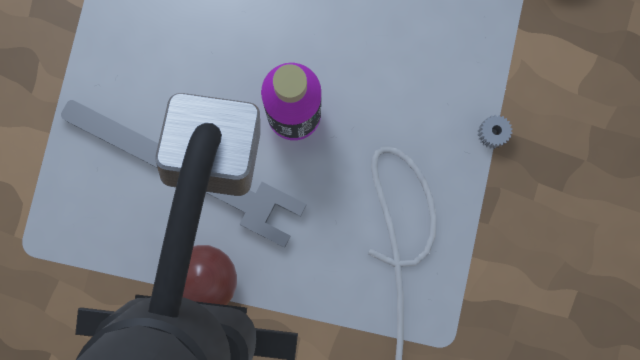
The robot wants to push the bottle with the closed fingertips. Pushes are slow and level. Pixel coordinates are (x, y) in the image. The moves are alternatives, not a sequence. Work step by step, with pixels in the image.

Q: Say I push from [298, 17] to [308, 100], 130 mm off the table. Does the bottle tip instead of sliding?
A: Center of mass: [292, 101]
The push is 130 mm up, and the edge of the base is 26 mm past the center of mass.
Tipping takes table friction over about 0.2, and most tables have more.
Answer: Yes

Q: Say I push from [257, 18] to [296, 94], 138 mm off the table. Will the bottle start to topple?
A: Center of mass: [292, 101]
The push is 138 mm up, and the edge of the base is 26 mm past the center of mass.
Tipping takes table friction over about 0.2, and most tables have more.
Answer: Yes.
